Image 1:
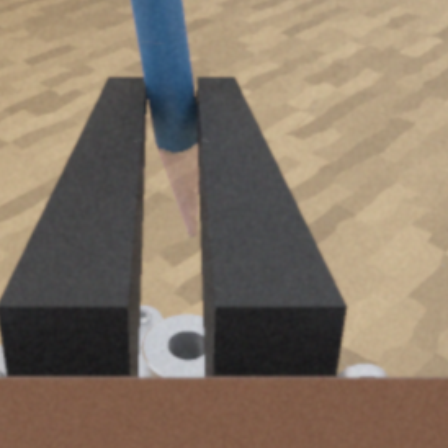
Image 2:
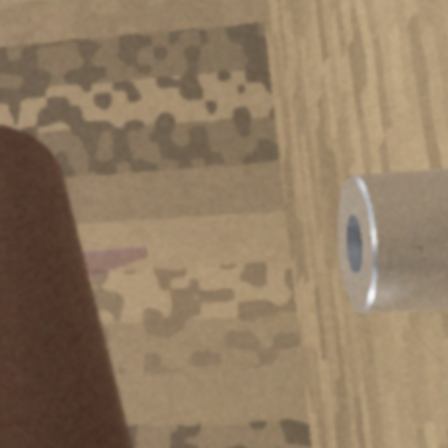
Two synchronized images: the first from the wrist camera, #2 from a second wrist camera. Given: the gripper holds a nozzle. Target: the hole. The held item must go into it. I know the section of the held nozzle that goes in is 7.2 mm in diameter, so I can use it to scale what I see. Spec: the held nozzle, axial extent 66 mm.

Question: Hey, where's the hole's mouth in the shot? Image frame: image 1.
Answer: (187, 345)
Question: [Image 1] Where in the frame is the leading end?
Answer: (192, 234)
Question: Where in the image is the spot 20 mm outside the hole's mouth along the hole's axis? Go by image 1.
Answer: (188, 259)
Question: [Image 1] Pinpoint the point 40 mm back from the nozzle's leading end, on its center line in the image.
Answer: (162, 37)
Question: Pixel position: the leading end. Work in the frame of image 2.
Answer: (146, 251)
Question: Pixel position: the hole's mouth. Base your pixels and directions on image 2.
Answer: (354, 244)
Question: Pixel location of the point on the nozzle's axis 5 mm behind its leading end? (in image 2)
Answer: (107, 260)
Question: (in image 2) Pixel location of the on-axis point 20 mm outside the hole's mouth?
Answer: (190, 253)
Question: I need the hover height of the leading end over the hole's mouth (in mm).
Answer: 26 mm
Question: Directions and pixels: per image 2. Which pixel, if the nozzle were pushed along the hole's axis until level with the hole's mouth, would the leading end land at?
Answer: (354, 239)
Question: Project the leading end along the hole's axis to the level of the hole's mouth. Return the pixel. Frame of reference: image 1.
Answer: (191, 345)
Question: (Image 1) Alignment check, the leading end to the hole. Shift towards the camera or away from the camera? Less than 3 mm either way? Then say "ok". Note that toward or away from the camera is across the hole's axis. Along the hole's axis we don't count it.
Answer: ok
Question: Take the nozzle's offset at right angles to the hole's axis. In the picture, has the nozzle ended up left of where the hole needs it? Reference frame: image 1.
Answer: No
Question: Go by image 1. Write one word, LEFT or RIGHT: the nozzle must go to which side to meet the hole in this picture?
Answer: LEFT
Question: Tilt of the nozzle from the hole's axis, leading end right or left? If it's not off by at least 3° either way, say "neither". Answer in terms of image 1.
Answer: right
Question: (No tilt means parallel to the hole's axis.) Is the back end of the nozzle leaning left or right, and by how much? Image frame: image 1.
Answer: Left, 7°
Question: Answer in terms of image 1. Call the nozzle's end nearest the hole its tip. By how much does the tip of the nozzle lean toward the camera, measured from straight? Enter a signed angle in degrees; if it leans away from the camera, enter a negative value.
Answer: -6°
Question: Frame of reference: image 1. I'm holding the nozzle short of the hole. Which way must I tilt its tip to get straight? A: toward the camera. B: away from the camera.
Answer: A
